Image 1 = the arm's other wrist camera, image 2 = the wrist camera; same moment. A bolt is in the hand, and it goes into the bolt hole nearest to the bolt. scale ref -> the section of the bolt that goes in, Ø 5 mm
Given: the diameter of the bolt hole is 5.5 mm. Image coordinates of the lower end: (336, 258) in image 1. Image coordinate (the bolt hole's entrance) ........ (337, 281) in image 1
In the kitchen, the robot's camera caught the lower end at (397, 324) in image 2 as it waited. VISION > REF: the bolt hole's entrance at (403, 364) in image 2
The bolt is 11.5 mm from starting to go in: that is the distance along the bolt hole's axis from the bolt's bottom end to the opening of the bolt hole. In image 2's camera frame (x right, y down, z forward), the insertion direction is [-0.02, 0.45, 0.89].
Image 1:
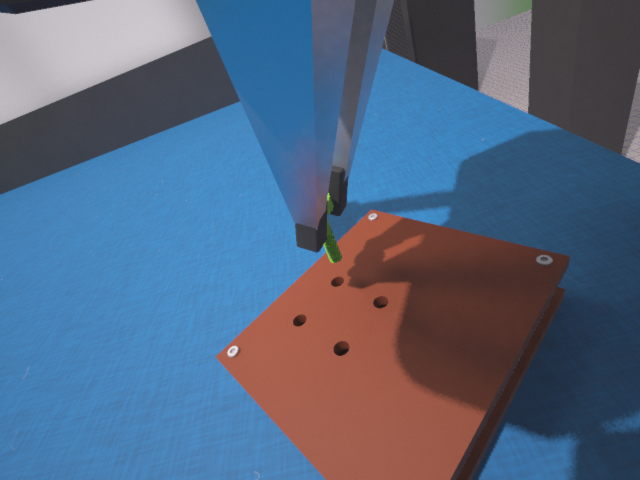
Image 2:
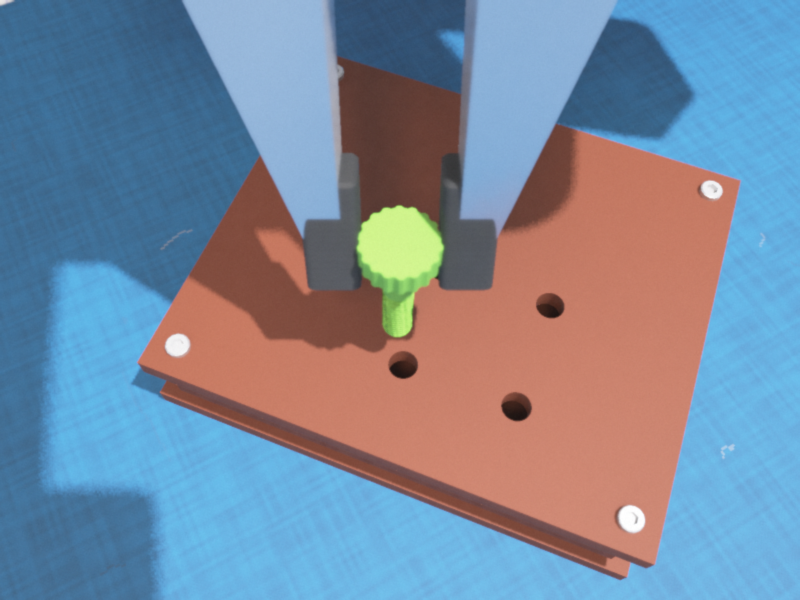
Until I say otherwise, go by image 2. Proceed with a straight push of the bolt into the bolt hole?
No. Shift the bolt 1 mm right and 3 mm closer to the camera. Then slide it straight in.
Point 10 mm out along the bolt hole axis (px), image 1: (329, 263)
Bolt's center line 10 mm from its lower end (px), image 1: (328, 238)
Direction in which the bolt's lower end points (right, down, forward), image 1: [0.32, 0.76, 0.57]
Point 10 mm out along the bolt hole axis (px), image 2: (404, 342)
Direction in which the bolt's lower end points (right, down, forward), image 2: [-0.02, 0.46, 0.89]
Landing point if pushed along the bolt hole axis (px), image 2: (396, 350)
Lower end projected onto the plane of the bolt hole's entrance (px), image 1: (344, 279)
